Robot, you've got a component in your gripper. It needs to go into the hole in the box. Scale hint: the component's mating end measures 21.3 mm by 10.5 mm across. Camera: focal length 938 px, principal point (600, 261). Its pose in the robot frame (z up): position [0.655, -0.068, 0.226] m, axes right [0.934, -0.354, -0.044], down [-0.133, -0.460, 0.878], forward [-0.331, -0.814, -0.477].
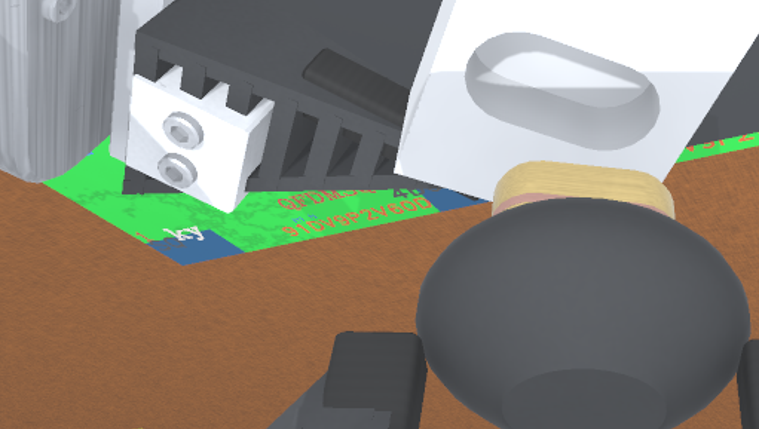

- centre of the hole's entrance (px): (564, 94)
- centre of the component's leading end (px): (584, 196)
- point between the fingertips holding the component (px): (582, 354)
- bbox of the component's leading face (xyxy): [499, 160, 668, 230]
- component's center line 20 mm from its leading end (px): (584, 328)
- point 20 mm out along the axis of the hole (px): (561, 209)
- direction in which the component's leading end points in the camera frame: [-0.01, -0.73, 0.68]
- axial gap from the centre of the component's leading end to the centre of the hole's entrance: 10.4 mm
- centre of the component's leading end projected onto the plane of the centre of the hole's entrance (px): (584, 140)
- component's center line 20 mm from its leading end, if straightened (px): (584, 328)
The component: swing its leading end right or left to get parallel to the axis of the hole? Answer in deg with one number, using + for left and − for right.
0.0
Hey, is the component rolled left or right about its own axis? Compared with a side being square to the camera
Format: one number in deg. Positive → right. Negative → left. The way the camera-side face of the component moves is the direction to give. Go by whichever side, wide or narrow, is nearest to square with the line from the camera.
8.0
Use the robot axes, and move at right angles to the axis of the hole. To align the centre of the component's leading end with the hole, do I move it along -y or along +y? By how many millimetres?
7.3 mm +y
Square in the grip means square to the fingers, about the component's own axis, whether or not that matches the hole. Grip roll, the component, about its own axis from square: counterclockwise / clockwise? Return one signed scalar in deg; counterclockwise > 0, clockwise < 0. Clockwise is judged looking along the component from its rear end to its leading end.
-7.1
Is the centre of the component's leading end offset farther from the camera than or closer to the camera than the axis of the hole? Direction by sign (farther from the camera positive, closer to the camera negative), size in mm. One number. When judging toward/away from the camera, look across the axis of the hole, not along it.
7.0
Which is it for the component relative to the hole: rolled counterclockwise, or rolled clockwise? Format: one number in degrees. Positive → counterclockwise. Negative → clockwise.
14.9
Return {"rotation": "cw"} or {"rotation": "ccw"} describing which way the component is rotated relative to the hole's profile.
{"rotation": "ccw"}
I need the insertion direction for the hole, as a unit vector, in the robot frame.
[-0.14, -0.21, -0.97]
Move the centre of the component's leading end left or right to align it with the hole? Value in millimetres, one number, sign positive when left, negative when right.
2.5
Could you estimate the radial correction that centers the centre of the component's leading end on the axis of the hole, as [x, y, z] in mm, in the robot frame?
[0.2, 7.3, -1.6]
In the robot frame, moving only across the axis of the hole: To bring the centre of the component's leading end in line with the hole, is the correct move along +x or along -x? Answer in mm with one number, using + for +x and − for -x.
0.2
